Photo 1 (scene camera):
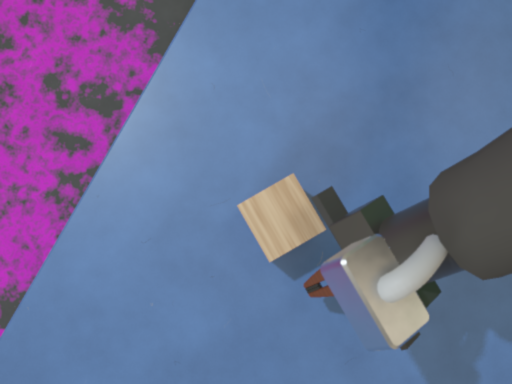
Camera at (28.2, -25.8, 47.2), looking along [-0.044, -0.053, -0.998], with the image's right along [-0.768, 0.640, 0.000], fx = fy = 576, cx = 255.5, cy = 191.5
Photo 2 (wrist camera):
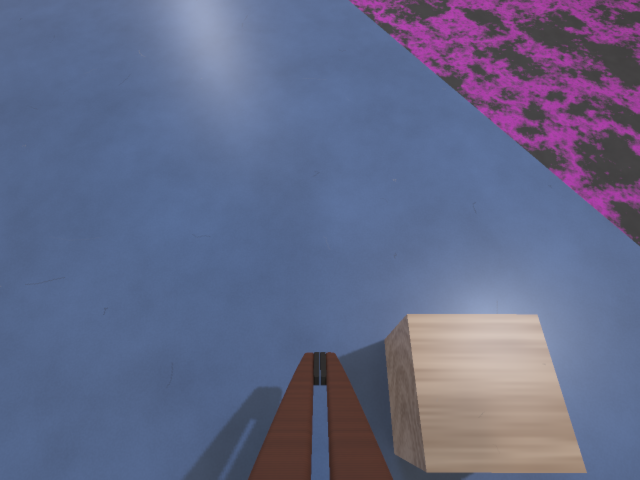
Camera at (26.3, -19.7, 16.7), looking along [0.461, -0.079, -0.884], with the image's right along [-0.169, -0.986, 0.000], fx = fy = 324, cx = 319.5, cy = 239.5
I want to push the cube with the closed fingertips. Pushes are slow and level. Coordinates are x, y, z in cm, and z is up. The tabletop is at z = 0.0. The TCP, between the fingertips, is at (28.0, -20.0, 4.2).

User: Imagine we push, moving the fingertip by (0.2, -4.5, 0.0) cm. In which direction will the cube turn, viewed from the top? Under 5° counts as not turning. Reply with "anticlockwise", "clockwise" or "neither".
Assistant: clockwise

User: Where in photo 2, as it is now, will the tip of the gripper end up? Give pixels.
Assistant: (435, 330)

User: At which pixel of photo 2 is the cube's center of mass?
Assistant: (460, 389)

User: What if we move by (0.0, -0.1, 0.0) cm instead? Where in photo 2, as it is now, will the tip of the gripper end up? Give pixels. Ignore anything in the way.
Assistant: (321, 356)

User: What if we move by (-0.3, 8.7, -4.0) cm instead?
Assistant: (131, 411)
